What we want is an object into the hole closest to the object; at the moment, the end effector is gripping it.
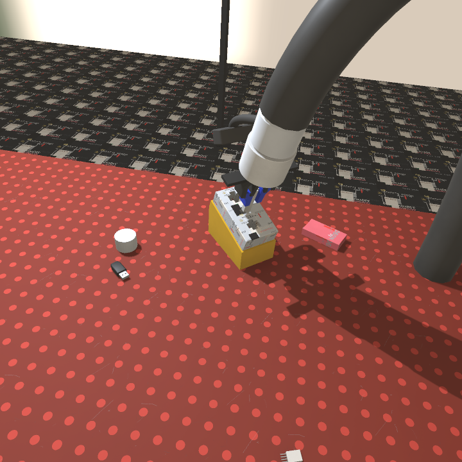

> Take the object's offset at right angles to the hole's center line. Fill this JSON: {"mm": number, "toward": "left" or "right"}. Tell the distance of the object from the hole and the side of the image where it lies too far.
{"mm": 2.7, "toward": "right"}
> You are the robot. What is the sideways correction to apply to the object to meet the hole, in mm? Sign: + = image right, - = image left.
-2.7 mm
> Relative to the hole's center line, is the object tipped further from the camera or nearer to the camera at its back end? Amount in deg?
Hard to tell from this view: probably between 35 degrees nearer and 9 degrees further. I'd look again from closer, or from another side.
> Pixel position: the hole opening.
[243, 210]
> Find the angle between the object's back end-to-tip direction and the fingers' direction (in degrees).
0
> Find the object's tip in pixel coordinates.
[245, 209]
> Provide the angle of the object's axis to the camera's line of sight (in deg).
43
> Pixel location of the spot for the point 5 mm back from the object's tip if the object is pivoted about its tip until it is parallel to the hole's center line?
[246, 207]
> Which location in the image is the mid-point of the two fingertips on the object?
[250, 199]
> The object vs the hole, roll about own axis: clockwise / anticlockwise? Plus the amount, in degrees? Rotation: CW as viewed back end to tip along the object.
Can't tell exactly from this view: probably between 30 degrees clockwise and 7 degrees anticlockwise. A closer look or another angle would help.
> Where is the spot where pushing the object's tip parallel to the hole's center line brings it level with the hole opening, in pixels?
[244, 212]
